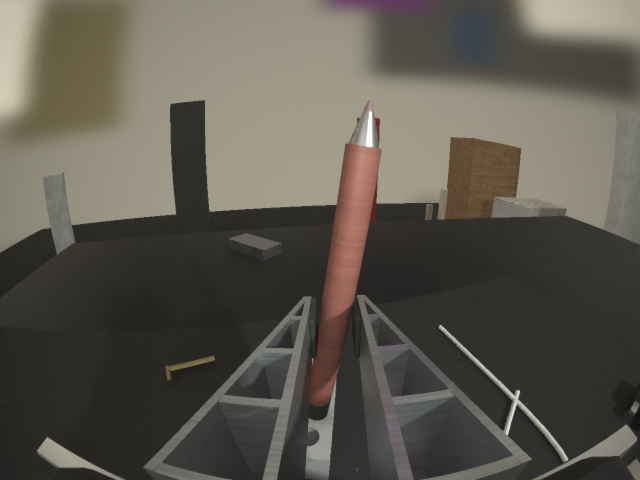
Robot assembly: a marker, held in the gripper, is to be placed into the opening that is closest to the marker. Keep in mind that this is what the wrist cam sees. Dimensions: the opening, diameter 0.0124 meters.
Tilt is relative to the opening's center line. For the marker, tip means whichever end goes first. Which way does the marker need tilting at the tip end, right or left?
Right

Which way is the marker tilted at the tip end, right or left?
Left

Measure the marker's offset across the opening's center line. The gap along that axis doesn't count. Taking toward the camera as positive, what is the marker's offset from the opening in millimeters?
-10.1 mm

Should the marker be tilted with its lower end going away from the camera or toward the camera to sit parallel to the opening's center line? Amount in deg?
toward, 1°

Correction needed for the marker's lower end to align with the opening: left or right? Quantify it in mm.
left, 4.9 mm

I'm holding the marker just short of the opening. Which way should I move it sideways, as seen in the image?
Left.
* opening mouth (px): (306, 436)
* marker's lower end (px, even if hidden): (316, 412)
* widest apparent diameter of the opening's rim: 25 px
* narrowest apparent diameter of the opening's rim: 20 px
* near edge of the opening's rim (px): (306, 446)
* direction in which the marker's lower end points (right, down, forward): [-0.13, 0.93, 0.33]
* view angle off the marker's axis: 36°
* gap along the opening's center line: 6.9 mm
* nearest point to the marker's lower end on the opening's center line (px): (306, 429)
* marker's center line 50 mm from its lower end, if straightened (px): (315, 337)
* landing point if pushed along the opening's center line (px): (316, 420)
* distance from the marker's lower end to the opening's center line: 11.2 mm
